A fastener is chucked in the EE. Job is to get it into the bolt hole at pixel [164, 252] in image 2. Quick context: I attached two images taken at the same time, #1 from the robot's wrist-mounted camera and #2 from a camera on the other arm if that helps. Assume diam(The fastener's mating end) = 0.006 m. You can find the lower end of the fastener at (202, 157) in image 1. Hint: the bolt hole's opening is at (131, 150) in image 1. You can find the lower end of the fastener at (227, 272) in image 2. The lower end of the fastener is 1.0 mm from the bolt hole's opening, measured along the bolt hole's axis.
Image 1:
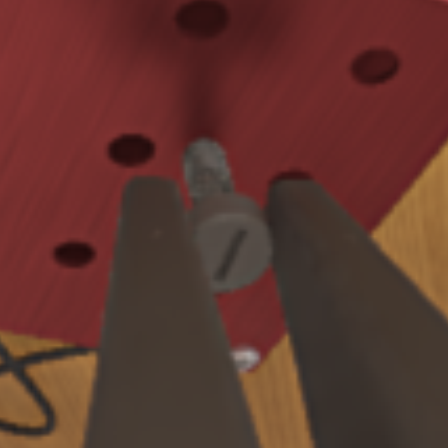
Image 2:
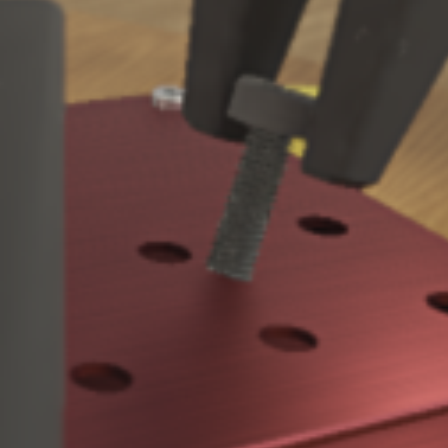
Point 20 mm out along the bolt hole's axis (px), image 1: (138, 270)
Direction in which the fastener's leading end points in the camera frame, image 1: [0.02, -0.53, 0.85]
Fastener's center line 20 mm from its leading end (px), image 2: (279, 111)
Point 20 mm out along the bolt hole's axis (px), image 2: (181, 97)
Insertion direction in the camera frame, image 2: [-0.08, 0.96, 0.28]
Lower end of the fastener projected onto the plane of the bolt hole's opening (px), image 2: (226, 280)
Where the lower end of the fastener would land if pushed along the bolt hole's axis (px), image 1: (201, 152)
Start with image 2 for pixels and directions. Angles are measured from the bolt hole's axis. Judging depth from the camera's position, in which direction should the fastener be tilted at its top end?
Toward the camera's position
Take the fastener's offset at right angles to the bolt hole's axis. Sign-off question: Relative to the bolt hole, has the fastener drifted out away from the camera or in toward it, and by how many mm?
In toward the camera, 5.9 mm
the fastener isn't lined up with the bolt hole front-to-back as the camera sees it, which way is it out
forward, toward the camera
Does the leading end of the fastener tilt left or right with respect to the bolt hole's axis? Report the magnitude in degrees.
Left, 11.1°
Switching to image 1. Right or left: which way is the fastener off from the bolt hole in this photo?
It's off to the right.
